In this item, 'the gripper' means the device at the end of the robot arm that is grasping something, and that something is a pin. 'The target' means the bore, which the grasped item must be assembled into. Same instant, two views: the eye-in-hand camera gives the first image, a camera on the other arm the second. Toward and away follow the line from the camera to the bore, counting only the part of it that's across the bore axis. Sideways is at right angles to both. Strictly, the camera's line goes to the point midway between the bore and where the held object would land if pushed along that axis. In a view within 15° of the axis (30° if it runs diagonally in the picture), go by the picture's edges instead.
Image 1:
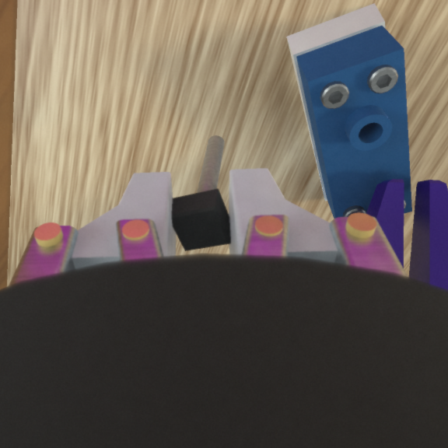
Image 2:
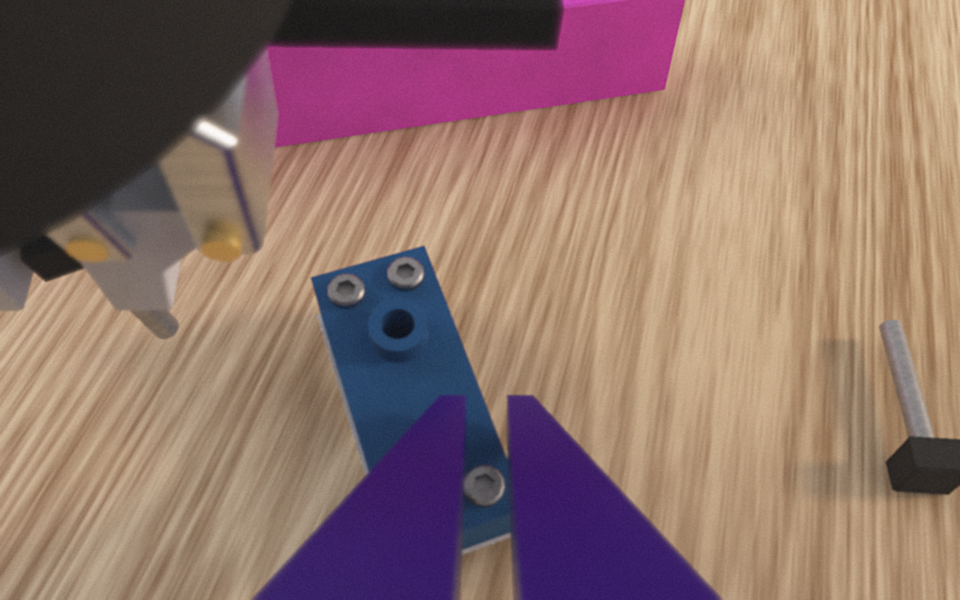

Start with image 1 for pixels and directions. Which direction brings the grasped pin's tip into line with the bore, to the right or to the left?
right
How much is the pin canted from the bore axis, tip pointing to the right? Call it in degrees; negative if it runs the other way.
8
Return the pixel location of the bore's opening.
[370, 133]
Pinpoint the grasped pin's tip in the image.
[216, 142]
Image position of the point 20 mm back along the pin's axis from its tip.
[207, 189]
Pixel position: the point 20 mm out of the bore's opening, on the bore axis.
[397, 179]
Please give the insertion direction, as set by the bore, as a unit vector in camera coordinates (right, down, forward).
[0.02, -0.68, 0.73]
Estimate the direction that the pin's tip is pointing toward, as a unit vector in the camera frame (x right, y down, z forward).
[0.16, -0.68, 0.72]
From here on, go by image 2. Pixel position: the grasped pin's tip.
[166, 327]
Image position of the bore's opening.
[397, 324]
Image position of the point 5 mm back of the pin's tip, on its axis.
[153, 314]
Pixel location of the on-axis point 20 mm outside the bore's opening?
[392, 265]
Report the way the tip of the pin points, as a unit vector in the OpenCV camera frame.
[0.10, 0.47, 0.88]
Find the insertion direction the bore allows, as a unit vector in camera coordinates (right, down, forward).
[-0.05, 0.47, 0.88]
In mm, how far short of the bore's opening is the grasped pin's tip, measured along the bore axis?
0.5 mm
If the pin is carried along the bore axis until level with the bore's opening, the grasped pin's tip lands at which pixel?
[167, 329]
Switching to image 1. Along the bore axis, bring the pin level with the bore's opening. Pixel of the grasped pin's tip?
[216, 141]
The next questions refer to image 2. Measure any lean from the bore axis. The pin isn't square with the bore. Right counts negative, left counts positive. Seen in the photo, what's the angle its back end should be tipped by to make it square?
-8°
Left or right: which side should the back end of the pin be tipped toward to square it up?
Right
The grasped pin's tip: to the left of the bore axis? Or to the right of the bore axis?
left
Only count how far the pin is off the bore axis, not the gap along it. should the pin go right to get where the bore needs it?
yes
